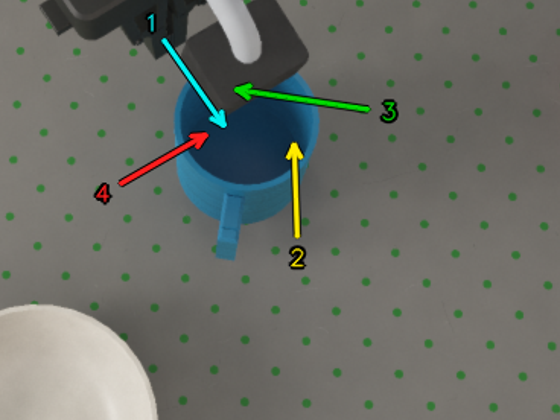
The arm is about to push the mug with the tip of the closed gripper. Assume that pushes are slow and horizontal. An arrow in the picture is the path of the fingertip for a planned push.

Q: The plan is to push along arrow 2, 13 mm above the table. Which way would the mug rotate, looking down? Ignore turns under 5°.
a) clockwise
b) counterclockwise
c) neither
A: b
